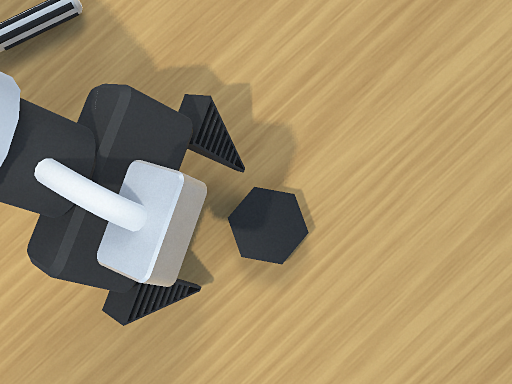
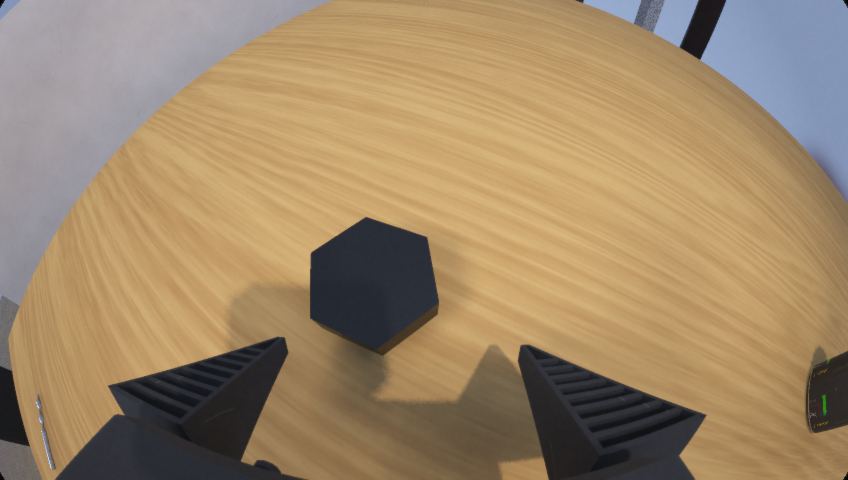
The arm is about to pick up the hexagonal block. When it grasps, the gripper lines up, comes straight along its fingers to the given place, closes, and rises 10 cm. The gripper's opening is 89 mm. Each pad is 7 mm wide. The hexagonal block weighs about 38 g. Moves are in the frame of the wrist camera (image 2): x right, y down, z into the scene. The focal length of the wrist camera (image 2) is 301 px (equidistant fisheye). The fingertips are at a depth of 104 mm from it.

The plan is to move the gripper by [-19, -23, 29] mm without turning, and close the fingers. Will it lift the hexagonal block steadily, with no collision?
Yes.

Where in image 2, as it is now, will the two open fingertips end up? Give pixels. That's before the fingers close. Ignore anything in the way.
[274, 278] and [460, 284]

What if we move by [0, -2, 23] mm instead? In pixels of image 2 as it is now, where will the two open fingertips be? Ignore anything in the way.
[307, 323] and [503, 329]

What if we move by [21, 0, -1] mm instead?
[336, 351] and [570, 348]

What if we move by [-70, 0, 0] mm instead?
[167, 324] and [330, 352]

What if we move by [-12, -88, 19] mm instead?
[281, 138] and [478, 133]

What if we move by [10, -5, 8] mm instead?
[314, 329] and [536, 332]

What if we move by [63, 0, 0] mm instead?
[448, 352] and [646, 335]
